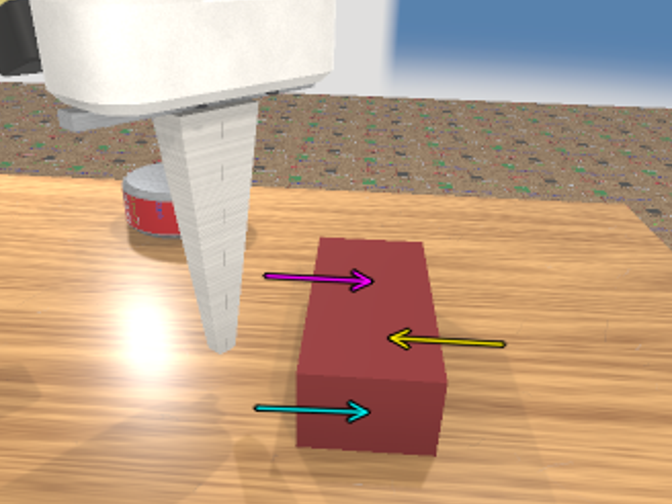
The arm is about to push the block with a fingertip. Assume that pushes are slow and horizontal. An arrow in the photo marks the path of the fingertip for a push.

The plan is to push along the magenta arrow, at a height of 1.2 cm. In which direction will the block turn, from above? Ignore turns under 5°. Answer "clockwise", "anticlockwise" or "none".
clockwise
